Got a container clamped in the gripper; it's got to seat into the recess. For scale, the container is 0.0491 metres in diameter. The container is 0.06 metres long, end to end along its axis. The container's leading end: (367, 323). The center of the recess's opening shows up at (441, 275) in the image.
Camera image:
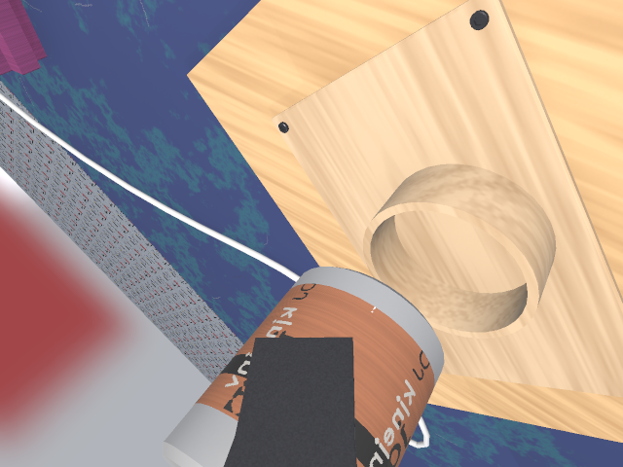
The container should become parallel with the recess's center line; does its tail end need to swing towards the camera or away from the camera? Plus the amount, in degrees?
0 degrees
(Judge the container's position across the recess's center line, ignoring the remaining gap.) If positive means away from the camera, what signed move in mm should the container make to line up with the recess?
+1 mm
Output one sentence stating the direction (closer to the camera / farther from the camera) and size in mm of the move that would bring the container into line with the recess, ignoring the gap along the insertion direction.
Move it 1 mm farther from the camera.
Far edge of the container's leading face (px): (352, 352)
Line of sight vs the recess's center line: 50 degrees
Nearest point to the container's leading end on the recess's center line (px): (400, 347)
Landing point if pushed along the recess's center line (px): (411, 255)
